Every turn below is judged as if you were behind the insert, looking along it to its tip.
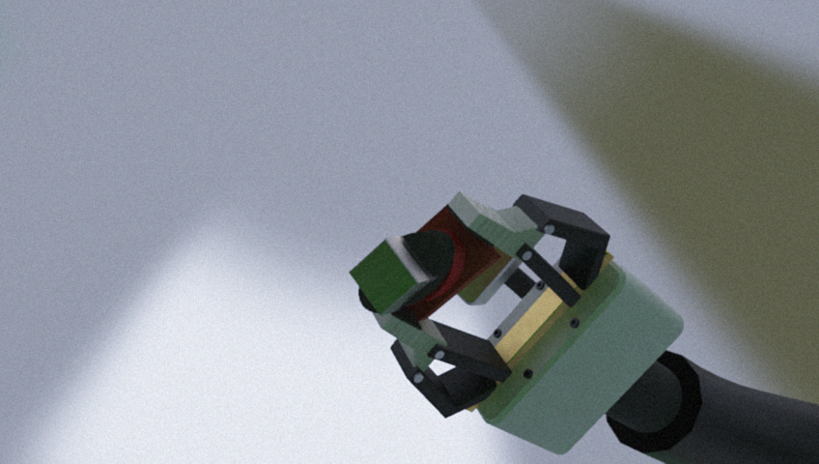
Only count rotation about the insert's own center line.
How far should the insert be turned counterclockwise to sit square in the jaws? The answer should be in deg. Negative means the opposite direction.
-10

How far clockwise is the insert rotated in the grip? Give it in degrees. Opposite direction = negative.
-10
